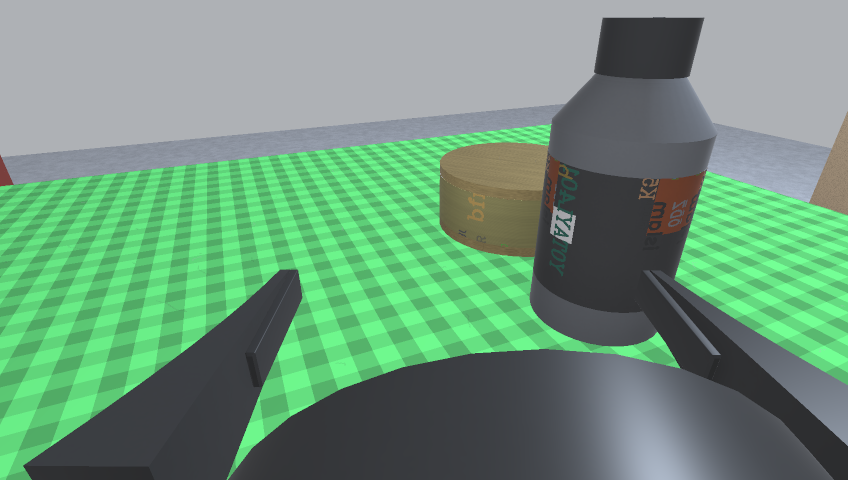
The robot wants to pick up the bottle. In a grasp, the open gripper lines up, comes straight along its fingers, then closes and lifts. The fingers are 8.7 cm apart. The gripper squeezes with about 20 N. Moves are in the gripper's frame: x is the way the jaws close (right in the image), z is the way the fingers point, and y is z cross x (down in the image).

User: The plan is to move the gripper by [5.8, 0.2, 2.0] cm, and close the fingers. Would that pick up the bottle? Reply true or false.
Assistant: false

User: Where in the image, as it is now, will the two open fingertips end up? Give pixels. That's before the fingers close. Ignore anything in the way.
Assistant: [510, 252] and [801, 253]

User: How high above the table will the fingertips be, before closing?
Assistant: 4.3 cm
